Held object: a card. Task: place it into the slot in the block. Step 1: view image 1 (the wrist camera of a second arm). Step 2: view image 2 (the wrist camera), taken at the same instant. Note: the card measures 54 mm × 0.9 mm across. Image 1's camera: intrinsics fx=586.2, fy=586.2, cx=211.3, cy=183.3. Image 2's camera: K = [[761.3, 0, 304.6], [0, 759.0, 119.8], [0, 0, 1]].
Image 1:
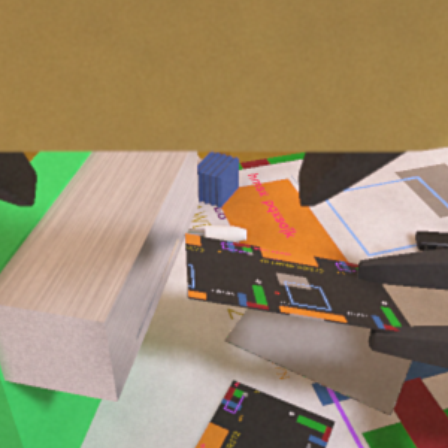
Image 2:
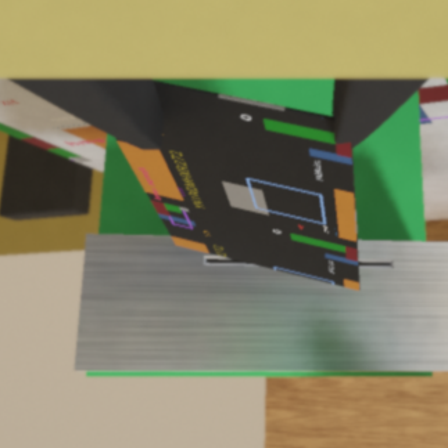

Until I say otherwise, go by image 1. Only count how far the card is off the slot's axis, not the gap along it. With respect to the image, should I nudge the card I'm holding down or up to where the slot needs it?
down
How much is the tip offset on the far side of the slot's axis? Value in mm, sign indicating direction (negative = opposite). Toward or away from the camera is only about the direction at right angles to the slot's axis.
6
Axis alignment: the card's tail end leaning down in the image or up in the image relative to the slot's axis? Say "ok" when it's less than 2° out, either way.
ok
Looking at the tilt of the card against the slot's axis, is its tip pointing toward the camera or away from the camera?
toward
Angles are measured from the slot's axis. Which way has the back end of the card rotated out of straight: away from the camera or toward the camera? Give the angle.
Away from the camera, 19°
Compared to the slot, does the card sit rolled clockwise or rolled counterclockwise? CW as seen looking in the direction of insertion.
clockwise
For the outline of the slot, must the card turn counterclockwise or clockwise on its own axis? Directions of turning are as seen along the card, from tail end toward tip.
counterclockwise
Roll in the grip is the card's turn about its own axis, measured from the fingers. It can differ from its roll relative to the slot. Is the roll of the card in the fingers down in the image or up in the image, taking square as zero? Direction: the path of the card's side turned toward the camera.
up
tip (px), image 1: (186, 262)
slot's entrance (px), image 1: (160, 282)
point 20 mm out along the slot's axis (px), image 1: (211, 290)
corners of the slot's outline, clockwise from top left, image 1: (178, 238), (178, 240), (138, 335), (138, 333)
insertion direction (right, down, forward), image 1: [-0.98, -0.11, 0.19]
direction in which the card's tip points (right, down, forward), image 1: [-0.97, -0.19, -0.13]
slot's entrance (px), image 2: (300, 262)
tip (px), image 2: (265, 266)
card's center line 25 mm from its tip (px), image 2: (253, 229)
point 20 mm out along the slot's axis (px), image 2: (310, 252)
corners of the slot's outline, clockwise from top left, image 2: (209, 258), (387, 261), (387, 266), (209, 262)
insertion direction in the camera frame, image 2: [-0.14, 0.31, 0.94]
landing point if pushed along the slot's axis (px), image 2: (263, 269)
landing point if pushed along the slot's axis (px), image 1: (167, 259)
